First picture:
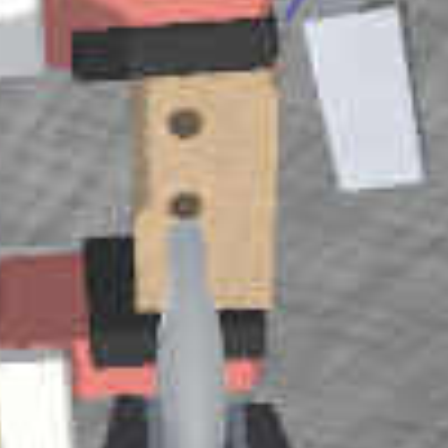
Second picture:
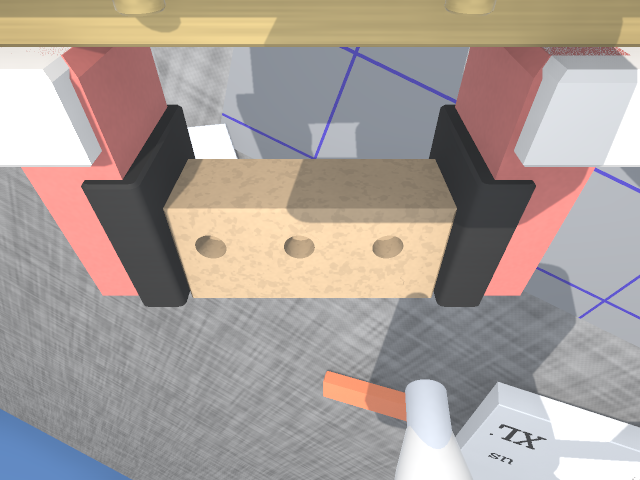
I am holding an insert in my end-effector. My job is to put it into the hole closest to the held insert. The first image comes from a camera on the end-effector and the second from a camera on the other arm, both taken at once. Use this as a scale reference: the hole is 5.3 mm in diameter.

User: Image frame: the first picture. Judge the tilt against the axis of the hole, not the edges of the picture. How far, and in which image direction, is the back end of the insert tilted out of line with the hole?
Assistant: 2° to the left

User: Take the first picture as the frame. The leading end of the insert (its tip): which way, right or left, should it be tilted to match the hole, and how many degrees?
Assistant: Left, 2°

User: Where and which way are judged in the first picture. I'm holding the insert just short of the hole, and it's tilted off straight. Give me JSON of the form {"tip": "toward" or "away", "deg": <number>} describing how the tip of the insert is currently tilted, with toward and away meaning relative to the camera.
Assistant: {"tip": "toward", "deg": 7}

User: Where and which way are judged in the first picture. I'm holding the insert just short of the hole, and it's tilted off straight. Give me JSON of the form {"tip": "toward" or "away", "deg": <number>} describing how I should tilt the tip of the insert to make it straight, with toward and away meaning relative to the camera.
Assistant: {"tip": "away", "deg": 7}

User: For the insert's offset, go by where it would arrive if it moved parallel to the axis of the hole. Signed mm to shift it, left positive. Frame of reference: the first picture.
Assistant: -1.3 mm

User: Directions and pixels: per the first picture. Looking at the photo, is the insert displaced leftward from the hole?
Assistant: Yes

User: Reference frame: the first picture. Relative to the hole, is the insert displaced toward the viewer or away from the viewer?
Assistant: Toward the viewer

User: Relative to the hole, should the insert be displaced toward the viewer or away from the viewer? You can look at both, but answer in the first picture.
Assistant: Away from the viewer

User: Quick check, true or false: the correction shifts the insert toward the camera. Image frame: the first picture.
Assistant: False
